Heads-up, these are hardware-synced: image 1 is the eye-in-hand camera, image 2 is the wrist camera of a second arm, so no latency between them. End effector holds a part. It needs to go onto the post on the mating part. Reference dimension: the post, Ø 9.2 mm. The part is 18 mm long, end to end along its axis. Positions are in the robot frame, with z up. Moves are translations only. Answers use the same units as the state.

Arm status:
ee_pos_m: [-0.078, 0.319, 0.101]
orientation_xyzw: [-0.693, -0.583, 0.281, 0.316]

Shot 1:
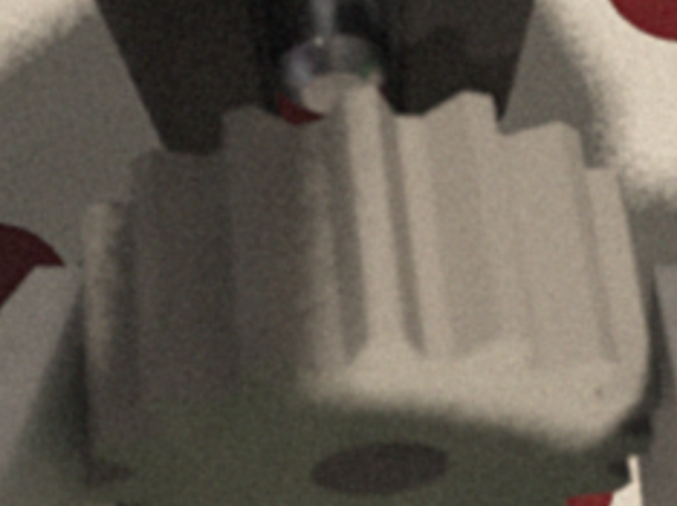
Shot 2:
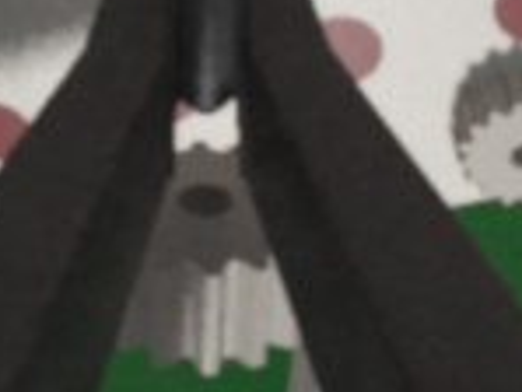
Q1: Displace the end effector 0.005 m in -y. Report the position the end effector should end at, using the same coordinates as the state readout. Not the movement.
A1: [-0.078, 0.314, 0.101]
